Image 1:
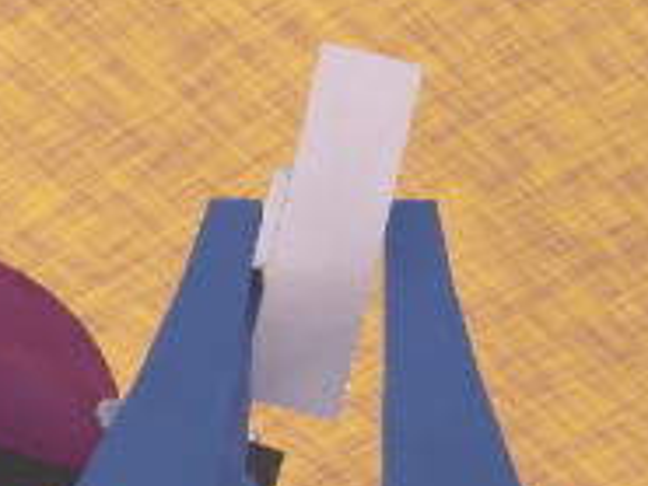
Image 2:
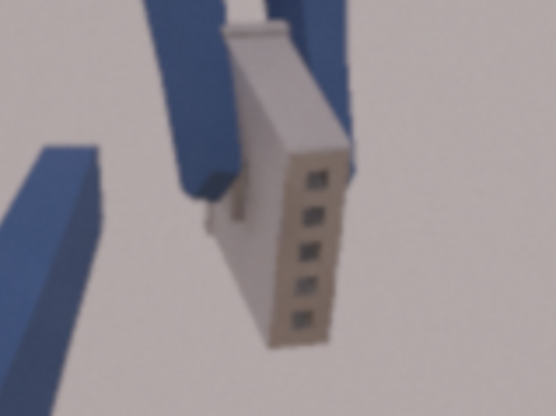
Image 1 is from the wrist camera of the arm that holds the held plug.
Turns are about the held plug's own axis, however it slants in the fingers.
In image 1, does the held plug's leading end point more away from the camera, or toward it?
Away
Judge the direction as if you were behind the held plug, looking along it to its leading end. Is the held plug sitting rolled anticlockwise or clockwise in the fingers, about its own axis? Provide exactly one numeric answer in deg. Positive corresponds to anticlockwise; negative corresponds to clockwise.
-13
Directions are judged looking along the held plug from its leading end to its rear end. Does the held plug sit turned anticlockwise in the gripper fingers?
Yes
